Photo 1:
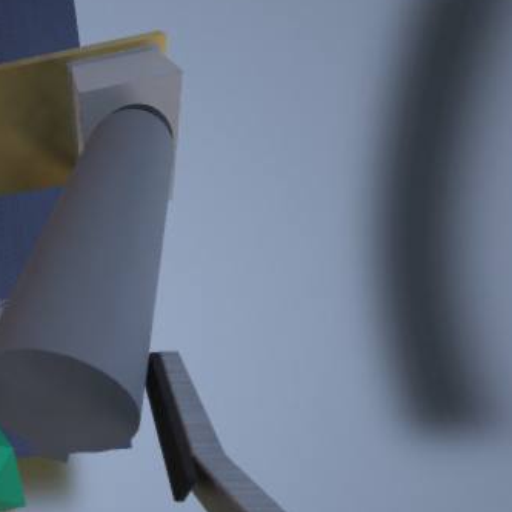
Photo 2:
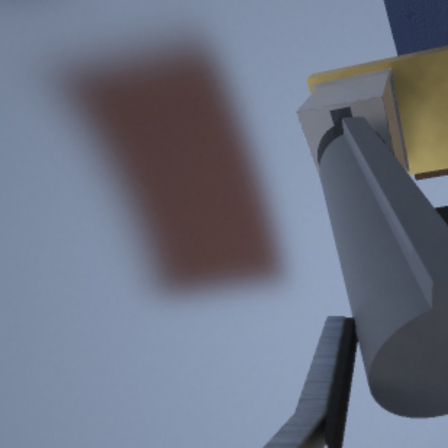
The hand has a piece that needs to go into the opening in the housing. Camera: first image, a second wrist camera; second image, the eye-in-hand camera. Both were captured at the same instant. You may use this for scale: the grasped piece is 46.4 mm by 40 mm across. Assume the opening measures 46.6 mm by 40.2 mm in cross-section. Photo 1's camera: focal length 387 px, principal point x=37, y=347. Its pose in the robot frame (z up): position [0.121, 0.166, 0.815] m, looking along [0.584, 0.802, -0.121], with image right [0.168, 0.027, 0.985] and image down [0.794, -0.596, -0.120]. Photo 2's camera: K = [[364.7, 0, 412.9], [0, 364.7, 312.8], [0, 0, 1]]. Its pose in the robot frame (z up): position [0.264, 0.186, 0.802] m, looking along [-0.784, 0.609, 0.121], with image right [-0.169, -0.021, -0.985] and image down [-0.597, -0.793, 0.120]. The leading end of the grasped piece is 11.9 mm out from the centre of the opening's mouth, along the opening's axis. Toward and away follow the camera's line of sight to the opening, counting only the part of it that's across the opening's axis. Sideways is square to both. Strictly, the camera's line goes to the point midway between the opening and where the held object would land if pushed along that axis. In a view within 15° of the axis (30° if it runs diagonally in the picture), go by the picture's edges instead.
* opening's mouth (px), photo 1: x=130, y=151
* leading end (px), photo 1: x=127, y=158
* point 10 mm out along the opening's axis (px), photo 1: x=133, y=159
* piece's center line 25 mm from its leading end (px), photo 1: x=120, y=183
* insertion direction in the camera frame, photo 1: [0.00, -0.72, 0.70]
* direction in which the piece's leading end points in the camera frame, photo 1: [0.27, -0.73, 0.63]
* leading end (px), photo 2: x=358, y=173
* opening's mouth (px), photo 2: x=354, y=161
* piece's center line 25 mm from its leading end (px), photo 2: x=367, y=191
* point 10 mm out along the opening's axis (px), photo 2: x=352, y=169
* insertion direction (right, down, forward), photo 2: [0.01, -0.68, 0.73]
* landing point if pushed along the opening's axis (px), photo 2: x=361, y=164
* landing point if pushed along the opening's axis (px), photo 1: x=123, y=148
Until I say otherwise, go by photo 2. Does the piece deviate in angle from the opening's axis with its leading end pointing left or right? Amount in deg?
14 degrees left
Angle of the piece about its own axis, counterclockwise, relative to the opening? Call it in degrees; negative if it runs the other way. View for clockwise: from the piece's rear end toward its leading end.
-10
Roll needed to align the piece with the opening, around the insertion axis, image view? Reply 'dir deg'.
ccw 10
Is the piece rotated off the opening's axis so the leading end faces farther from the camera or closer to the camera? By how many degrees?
9 degrees farther
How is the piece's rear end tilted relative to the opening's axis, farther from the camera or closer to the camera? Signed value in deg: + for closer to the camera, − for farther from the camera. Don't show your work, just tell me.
9
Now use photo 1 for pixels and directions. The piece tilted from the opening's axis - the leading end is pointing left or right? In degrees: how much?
15 degrees right
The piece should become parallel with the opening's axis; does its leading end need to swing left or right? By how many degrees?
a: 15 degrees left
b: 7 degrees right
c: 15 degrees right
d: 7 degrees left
a
